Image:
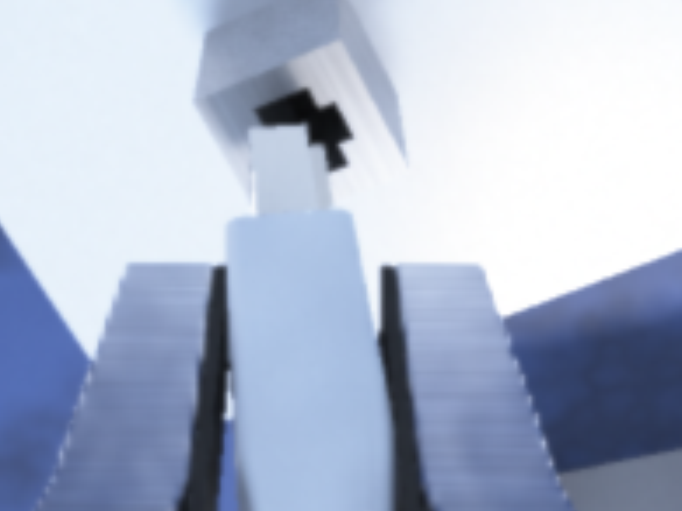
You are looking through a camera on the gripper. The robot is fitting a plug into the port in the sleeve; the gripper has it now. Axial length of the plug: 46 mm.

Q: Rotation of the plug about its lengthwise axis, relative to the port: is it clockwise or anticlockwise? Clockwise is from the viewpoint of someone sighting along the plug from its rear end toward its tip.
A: Clockwise

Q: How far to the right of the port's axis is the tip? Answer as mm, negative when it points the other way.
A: -3.0

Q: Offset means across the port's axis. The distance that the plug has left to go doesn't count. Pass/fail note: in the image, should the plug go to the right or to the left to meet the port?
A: To the right

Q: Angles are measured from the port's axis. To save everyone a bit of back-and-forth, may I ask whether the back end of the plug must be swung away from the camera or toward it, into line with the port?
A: Toward

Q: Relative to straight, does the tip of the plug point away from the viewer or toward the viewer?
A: toward

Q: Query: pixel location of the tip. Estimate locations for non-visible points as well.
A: (277, 163)

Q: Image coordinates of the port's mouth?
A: (302, 137)

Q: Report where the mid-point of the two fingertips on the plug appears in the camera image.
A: (304, 312)

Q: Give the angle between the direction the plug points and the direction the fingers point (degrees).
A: 10

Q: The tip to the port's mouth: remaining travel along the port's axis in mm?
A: 4.7 mm

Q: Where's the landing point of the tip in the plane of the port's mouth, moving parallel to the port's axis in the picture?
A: (278, 140)

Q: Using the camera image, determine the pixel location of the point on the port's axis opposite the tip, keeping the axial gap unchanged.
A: (302, 160)
